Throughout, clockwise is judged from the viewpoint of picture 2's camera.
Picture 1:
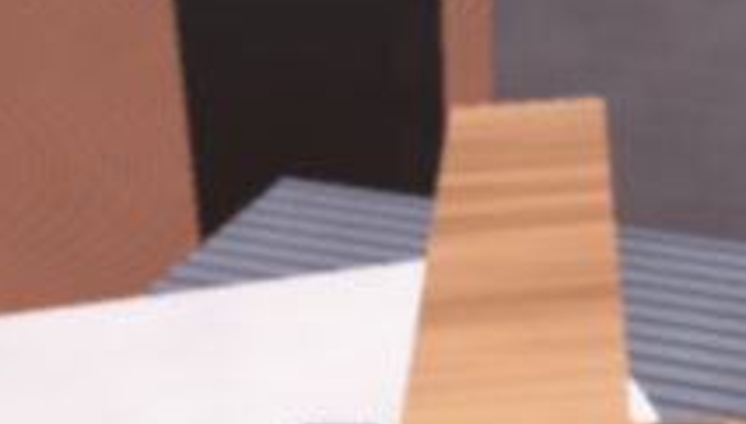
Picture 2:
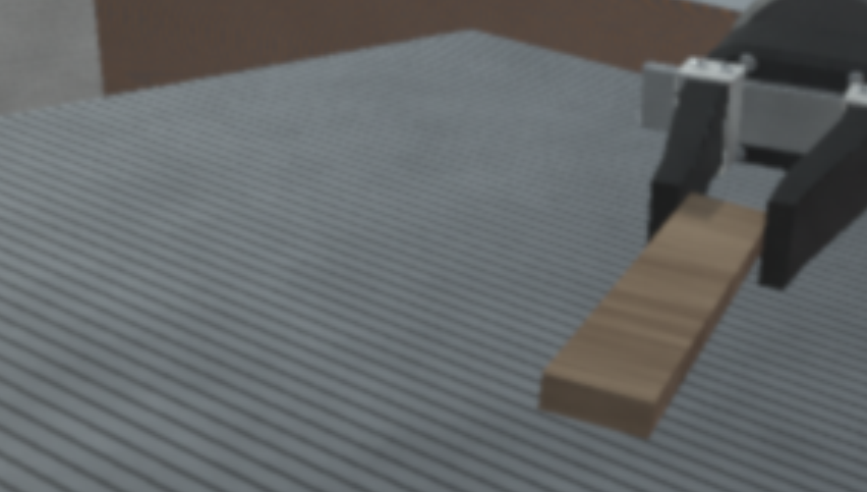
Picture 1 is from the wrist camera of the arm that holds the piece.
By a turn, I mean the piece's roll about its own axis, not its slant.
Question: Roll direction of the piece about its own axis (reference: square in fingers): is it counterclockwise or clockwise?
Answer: Clockwise
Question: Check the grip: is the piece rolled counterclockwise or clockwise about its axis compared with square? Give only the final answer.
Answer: Clockwise
